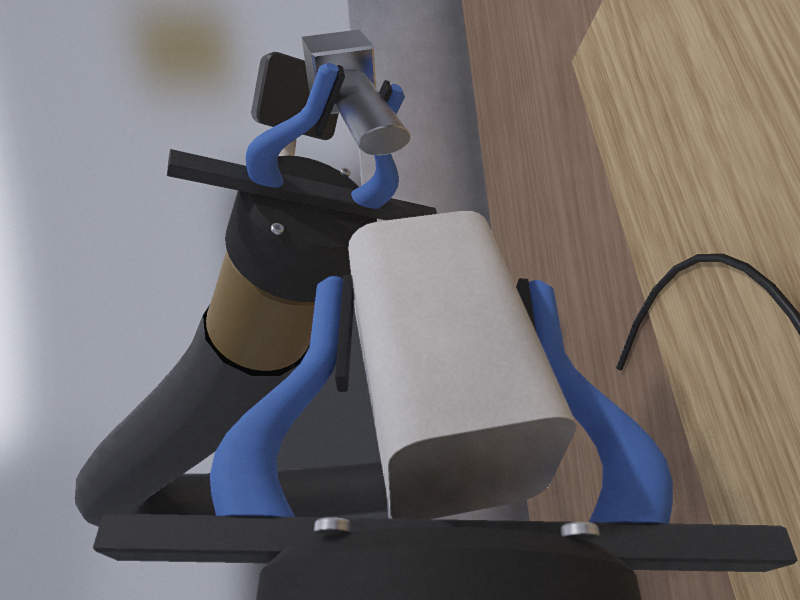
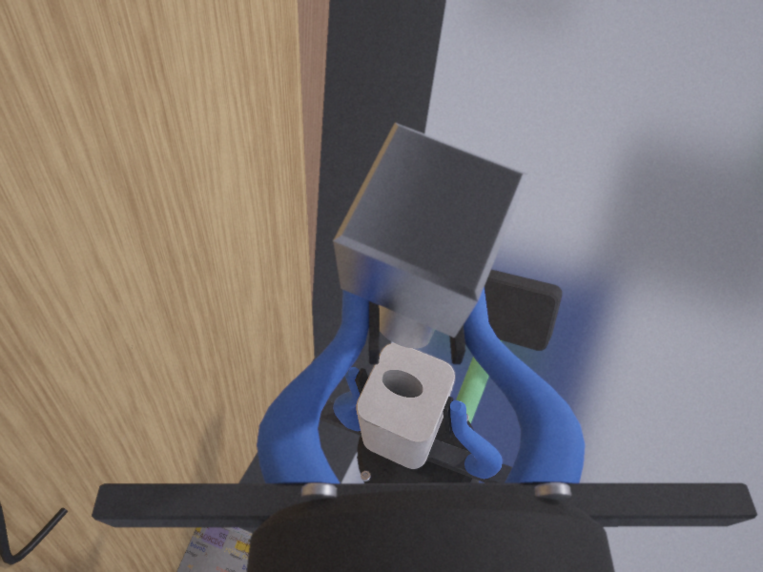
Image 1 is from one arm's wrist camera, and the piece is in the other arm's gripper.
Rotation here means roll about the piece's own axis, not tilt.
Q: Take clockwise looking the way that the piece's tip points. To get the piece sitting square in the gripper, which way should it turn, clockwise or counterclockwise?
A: Counterclockwise

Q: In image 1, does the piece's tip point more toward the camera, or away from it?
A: Toward

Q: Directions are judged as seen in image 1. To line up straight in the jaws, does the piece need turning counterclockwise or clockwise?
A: Clockwise

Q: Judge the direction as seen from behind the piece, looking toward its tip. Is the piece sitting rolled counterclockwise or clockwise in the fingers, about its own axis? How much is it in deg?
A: 24° clockwise
